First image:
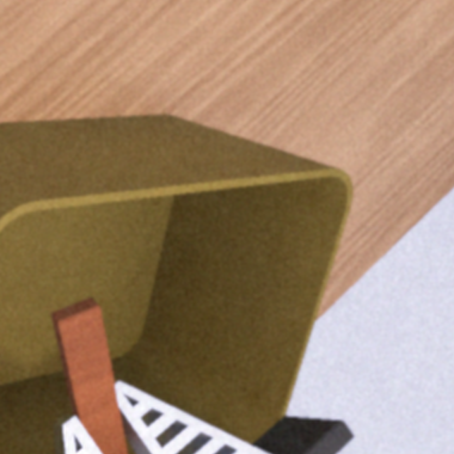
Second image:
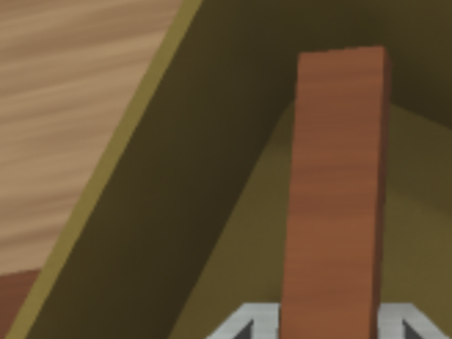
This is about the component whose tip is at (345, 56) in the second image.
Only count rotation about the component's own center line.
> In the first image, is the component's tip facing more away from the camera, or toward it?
toward

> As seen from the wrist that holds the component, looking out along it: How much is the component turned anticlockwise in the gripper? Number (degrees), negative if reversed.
17

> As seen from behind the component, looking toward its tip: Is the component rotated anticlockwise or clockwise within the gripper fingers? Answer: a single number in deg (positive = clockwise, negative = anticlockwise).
-17
